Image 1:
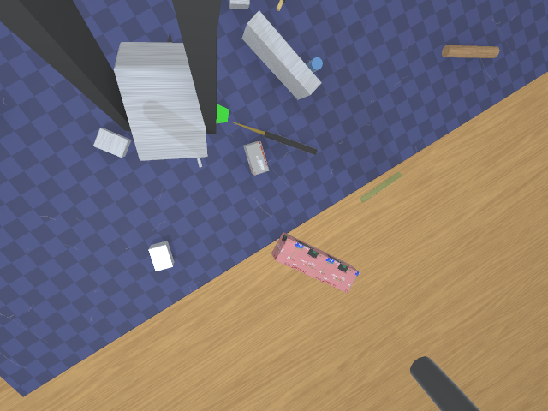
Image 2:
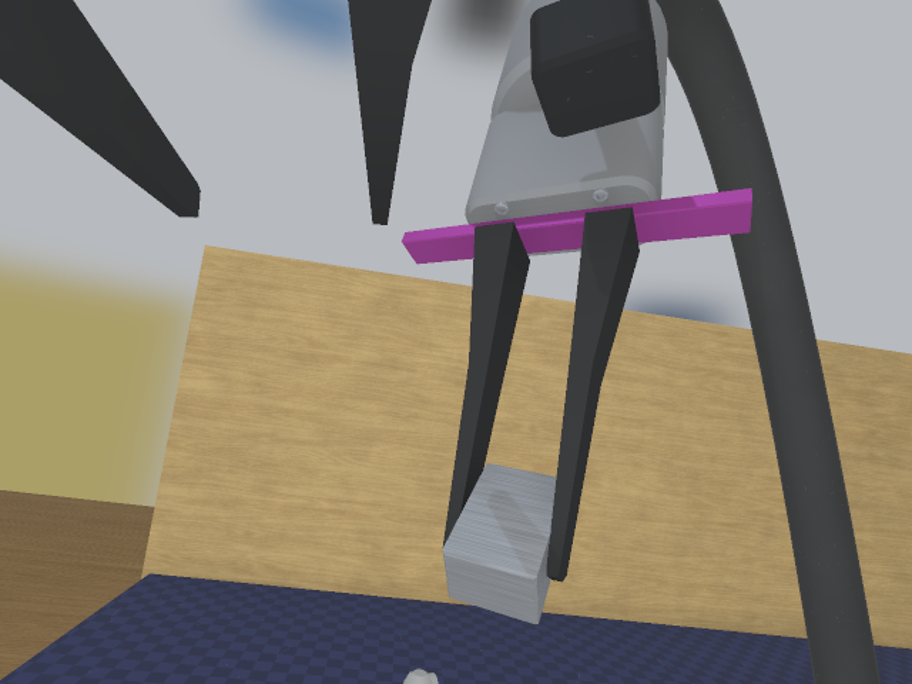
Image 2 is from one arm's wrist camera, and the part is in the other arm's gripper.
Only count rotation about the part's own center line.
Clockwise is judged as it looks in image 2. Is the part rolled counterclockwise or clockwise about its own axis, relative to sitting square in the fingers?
Clockwise
